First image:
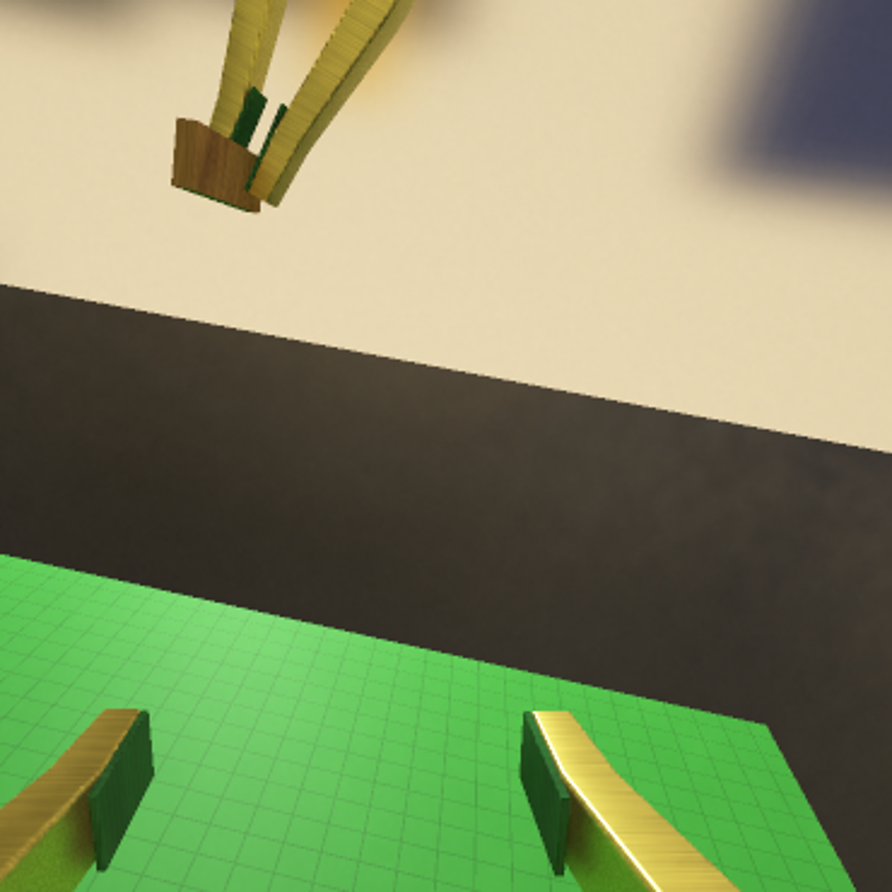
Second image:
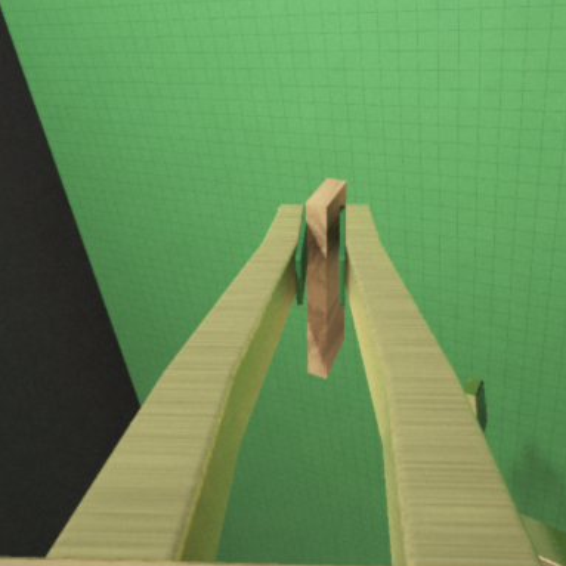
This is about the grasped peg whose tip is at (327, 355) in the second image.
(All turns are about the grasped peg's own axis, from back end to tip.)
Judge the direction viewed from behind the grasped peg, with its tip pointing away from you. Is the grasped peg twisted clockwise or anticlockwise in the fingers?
Clockwise
